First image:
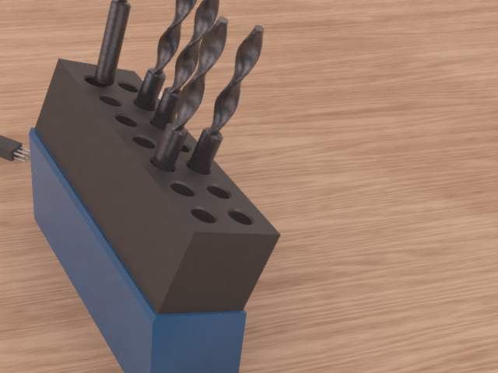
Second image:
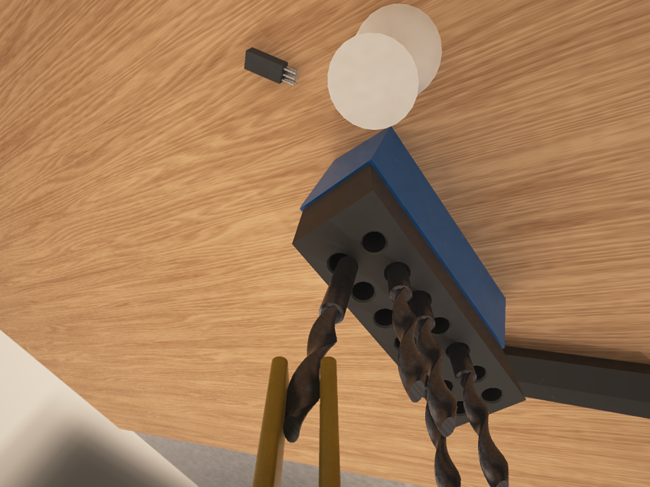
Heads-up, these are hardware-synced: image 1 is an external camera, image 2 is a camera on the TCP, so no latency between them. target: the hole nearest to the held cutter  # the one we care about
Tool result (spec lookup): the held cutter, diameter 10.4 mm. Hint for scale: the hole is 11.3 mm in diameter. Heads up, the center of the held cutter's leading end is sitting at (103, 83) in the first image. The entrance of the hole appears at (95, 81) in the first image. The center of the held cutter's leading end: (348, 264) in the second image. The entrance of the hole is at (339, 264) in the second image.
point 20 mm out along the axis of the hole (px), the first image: (107, 47)
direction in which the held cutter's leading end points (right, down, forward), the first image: [-0.27, 0.90, 0.35]
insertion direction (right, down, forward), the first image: [-0.39, 0.83, 0.39]
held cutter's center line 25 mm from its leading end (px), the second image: (339, 290)
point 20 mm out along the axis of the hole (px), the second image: (337, 286)
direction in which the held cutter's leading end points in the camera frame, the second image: [0.21, -0.40, 0.89]
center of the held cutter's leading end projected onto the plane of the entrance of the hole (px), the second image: (348, 264)
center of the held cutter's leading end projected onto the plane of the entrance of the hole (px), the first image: (102, 84)
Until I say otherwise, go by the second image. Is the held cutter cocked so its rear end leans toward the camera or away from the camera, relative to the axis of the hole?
toward
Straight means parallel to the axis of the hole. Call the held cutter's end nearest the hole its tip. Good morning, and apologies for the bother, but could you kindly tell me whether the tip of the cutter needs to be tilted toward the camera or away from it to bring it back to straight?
Toward
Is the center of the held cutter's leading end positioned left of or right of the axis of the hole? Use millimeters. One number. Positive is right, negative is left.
4.2
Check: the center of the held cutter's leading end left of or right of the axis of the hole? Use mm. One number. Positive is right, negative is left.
4.2
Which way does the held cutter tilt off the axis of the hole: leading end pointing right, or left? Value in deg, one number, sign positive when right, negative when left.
8
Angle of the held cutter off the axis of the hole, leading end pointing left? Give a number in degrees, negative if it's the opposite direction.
-8
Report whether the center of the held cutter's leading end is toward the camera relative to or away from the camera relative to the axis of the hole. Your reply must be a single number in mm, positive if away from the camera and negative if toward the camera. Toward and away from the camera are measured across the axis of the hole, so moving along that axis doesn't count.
-0.3
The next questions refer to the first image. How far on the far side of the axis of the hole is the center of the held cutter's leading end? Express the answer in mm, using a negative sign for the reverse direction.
-0.3
